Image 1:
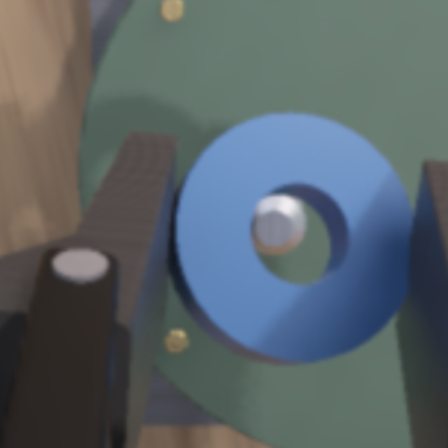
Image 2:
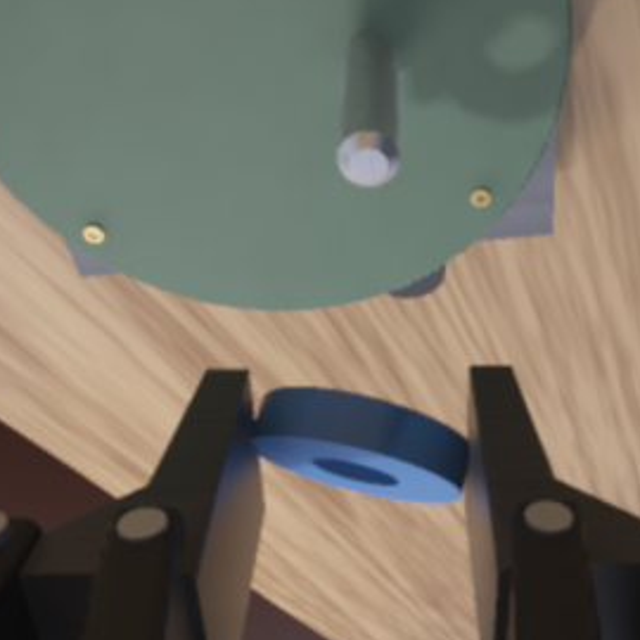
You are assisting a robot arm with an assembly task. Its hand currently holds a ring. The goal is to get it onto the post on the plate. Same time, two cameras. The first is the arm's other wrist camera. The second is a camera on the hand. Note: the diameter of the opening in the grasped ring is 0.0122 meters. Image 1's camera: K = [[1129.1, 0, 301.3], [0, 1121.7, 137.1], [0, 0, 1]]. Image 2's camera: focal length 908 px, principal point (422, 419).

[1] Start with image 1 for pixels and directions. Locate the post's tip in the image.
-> (274, 228)
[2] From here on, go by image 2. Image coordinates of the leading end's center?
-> (367, 425)
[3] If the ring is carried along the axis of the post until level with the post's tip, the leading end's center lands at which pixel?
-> (371, 219)
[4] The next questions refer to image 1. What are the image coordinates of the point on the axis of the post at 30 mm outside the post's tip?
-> (274, 281)
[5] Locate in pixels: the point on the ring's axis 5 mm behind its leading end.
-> (296, 236)
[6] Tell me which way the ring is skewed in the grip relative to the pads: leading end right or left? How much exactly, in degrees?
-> 14° left
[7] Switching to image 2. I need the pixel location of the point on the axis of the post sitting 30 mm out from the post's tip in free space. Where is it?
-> (366, 279)
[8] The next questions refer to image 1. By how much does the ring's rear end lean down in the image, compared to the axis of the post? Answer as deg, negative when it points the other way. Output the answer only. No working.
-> -25
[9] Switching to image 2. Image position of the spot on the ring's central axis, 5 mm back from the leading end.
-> (358, 459)
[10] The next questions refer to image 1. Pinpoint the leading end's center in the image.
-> (283, 244)
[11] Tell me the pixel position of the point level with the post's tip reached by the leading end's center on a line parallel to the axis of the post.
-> (280, 166)
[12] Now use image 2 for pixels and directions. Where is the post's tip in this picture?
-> (368, 165)
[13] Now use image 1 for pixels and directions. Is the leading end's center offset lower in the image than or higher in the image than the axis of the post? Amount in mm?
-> 10.5 mm higher
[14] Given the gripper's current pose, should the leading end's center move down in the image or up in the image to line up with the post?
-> Down
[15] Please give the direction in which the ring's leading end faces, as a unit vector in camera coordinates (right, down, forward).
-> [-0.31, 0.27, 0.91]
